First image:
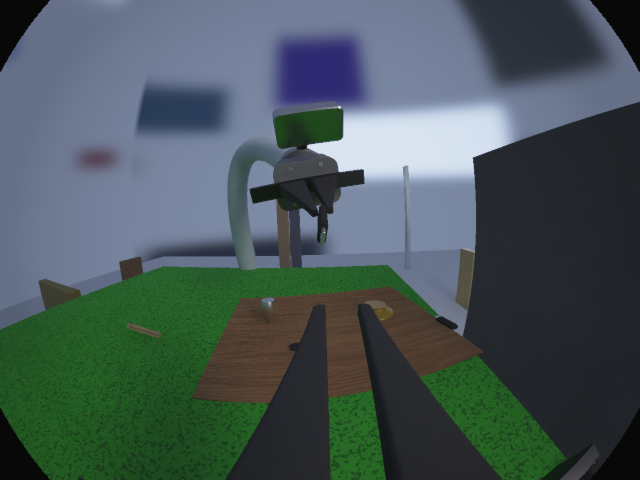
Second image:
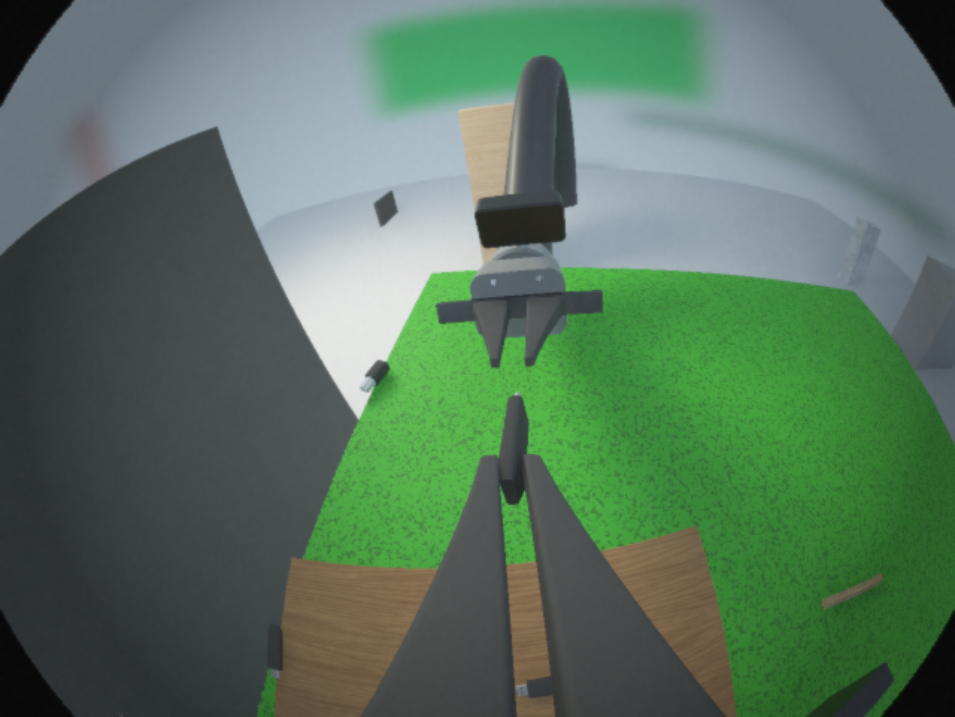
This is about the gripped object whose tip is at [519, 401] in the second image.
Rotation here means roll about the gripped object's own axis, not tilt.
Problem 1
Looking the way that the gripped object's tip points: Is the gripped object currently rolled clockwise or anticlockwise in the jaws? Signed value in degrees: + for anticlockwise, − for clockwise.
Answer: 16
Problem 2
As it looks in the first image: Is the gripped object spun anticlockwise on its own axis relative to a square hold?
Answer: no
